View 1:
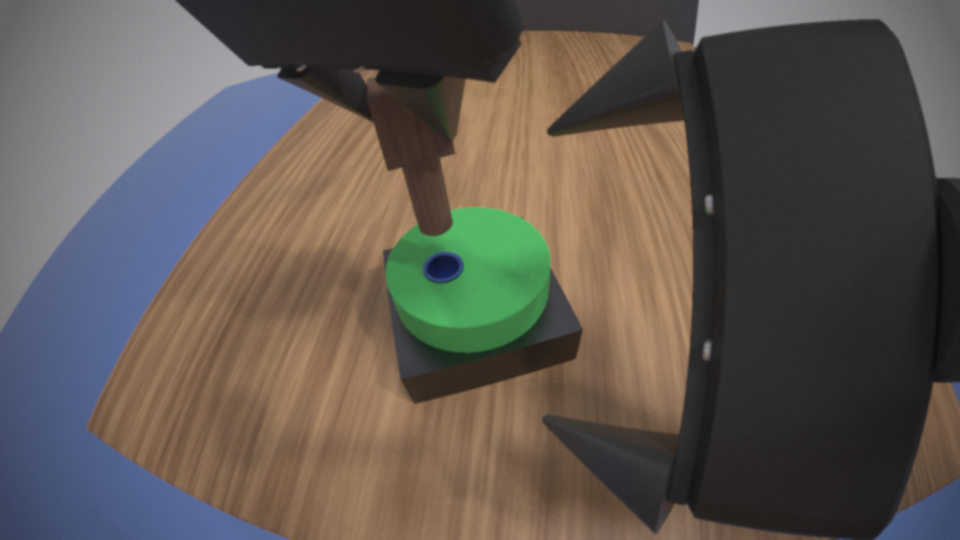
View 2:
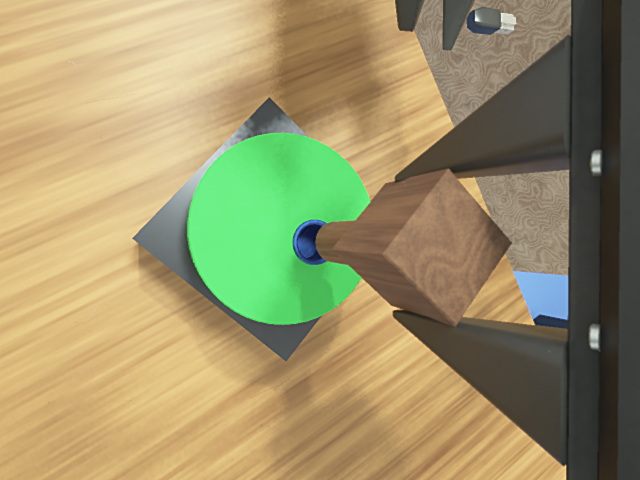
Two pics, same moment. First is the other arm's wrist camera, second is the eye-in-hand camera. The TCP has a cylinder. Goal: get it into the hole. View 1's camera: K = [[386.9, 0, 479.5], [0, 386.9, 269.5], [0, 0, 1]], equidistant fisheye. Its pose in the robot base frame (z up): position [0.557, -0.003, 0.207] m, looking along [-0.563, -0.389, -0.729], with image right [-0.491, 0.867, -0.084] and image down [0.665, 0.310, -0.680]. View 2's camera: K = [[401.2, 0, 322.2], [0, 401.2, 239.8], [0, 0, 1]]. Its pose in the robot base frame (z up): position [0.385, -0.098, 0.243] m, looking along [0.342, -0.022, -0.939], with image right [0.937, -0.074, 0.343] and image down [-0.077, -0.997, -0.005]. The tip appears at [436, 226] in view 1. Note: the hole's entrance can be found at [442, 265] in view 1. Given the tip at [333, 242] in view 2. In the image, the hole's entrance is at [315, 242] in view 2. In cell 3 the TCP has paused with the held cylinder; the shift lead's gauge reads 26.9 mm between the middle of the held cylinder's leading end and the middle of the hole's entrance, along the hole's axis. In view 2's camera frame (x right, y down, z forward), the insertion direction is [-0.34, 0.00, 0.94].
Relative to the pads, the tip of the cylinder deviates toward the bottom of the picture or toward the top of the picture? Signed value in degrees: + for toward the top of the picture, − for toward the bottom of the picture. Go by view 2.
1
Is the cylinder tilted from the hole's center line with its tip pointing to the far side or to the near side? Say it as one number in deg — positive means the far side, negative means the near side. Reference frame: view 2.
-1
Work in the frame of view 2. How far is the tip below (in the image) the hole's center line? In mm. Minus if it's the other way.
0
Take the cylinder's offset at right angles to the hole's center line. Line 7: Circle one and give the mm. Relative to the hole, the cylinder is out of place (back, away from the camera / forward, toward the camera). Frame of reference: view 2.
Forward, toward the camera, 1 mm
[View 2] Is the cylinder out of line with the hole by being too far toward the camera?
Yes
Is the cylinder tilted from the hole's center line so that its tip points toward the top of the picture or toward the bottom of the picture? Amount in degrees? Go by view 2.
1° up
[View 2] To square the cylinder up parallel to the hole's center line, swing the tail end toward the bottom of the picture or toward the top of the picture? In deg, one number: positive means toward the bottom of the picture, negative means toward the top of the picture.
-1
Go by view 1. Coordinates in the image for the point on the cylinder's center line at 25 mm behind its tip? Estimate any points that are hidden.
[426, 185]
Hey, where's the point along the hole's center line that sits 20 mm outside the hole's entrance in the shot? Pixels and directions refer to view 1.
[436, 238]
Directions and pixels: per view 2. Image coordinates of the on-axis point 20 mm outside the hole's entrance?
[330, 242]
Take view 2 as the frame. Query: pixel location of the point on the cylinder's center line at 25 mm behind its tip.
[360, 243]
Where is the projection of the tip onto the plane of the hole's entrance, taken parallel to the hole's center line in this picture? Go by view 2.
[313, 242]
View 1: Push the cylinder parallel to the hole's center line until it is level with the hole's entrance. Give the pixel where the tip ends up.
[444, 264]
